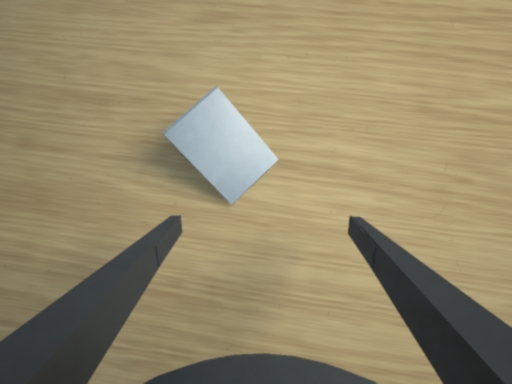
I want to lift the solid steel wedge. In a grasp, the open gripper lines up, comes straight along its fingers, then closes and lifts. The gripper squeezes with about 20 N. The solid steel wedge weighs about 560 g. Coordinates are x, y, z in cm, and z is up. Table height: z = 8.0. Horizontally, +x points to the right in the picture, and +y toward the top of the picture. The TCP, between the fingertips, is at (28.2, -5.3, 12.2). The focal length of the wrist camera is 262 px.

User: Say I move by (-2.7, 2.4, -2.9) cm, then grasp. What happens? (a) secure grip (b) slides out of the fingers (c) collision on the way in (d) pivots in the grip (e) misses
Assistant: e

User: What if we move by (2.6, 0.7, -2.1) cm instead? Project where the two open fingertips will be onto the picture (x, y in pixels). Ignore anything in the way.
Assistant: (225, 216) and (374, 217)

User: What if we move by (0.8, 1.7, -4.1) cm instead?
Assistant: (207, 207) and (340, 207)

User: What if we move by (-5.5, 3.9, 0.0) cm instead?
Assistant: (107, 167) and (262, 167)

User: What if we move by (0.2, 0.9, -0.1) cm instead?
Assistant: (185, 210) and (349, 210)

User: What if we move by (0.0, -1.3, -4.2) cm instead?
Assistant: (196, 244) and (333, 245)

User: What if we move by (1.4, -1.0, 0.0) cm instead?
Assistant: (202, 238) and (372, 240)

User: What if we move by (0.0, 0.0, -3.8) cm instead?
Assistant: (196, 228) and (333, 229)
